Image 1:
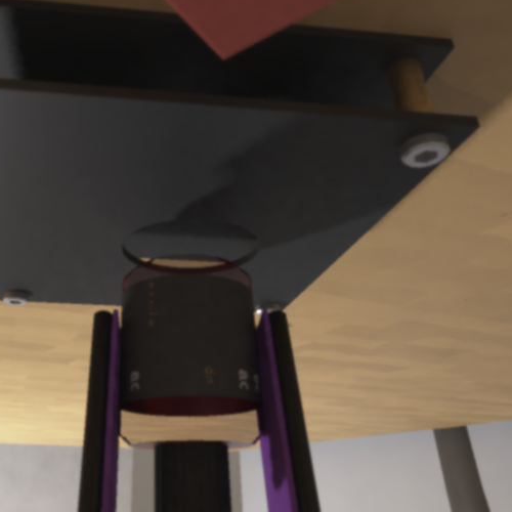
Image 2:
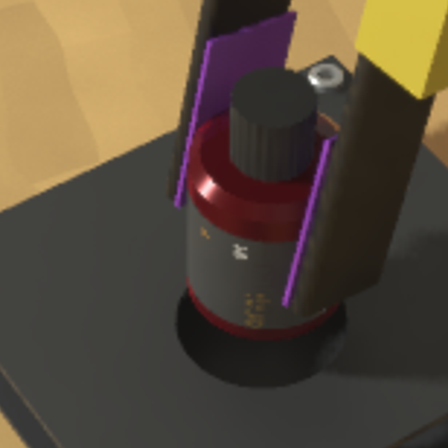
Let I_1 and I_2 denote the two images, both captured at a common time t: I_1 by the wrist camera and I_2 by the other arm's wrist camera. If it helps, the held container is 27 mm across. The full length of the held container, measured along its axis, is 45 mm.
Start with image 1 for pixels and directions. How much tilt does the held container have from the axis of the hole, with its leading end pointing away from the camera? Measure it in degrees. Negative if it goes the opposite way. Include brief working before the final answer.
If it were straight, the held container would be seen about 69° from end-on
It's seen about 69° from end-on
Its rear end leans 69 - 69 = 0°
Answer: 0
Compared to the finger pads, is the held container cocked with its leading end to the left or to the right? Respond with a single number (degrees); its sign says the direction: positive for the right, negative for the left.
0
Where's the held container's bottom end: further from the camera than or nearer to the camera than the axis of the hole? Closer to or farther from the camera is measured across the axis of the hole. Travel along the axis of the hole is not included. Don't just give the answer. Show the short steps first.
Image 1: leading end at (186, 275), hole at (190, 249)
Image 2: leading end at (265, 286), hole at (261, 319)
Let g be the gap along the axis, d the offset away from image 1's camera, and s the offset to the right in image 1
s ≈ -1.0 mm
In image 1 it looks 5.4 mm out along the axis: 0.92 g + 0.4 d = 5.4
In image 2 it looks 5.7 mm out along the axis: 0.64 g - 0.54 d - 0.55 s = 5.7
Solving: g = 6.6 mm, d = -1.7 mm
Answer: nearer
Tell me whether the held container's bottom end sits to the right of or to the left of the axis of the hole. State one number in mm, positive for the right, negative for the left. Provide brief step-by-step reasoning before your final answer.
Leading end at (186, 275), hole at (190, 249)
Gap along the axis ≈ 6.7 mm
Pushed straight in, it lands at (185, 246)
Its miss has a component of 4.4 px to the left
Scale that way ≈ 4.56 px/mm
Offset = 4.4 / 4.56 = 1.0 mm
Answer: -1.0
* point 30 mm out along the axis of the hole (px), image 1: (192, 391)
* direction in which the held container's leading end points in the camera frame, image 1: [0.00, -0.89, 0.46]
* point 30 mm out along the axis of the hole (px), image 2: (263, 202)
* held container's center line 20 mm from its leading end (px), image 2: (269, 208)
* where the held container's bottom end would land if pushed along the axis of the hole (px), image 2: (265, 311)
